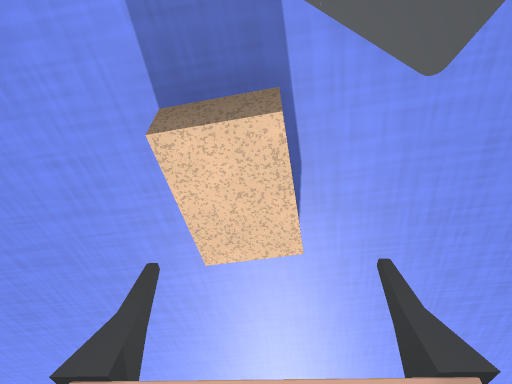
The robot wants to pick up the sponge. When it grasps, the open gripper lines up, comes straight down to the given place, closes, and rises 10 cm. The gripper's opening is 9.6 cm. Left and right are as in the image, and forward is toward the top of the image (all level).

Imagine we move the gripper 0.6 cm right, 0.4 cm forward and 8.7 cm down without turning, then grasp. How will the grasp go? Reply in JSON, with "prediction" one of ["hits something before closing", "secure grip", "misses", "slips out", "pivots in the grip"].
{"prediction": "hits something before closing"}

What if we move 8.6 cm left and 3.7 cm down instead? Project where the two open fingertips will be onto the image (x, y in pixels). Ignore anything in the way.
(11, 209) and (192, 205)

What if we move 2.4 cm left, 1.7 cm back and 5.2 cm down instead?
(144, 212) and (305, 208)
